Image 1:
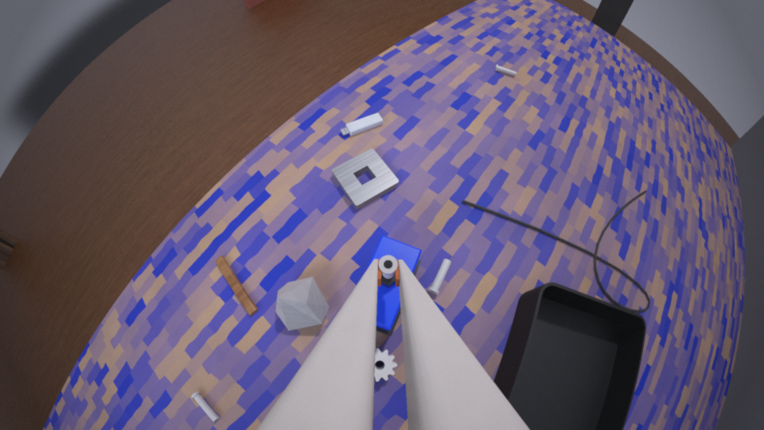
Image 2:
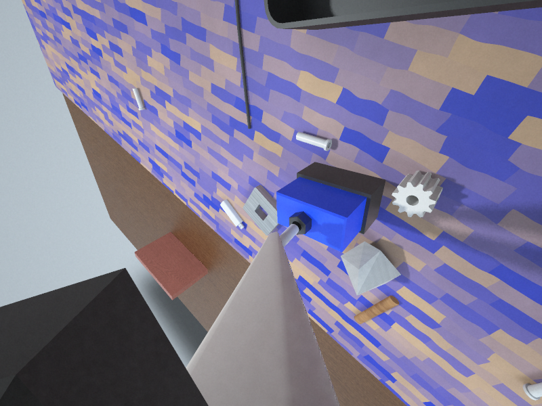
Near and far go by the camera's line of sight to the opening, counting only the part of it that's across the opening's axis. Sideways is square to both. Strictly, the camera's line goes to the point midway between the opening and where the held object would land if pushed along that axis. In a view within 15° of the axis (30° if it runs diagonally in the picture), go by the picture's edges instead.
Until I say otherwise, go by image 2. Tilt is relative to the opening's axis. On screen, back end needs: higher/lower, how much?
Higher, 4°
